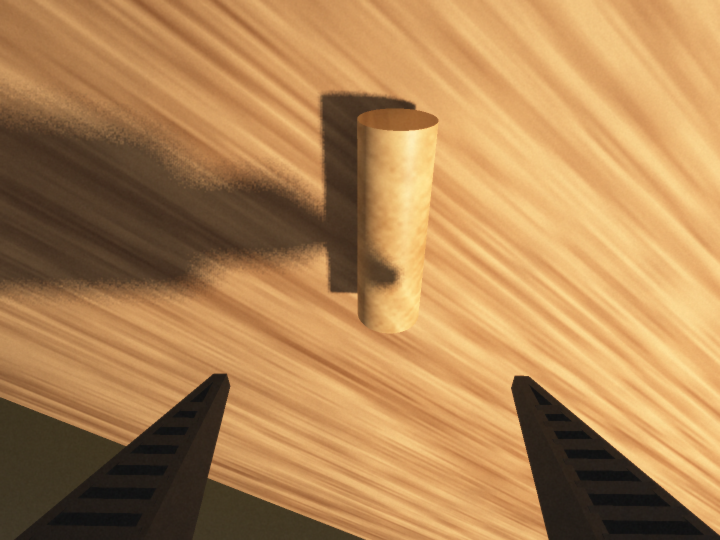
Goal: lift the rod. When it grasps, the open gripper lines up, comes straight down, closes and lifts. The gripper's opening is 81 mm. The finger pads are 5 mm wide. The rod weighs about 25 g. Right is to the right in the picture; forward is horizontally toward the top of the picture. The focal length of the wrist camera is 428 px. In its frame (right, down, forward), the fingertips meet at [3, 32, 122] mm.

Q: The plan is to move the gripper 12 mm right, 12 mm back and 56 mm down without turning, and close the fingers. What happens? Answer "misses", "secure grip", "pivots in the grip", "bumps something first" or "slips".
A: secure grip
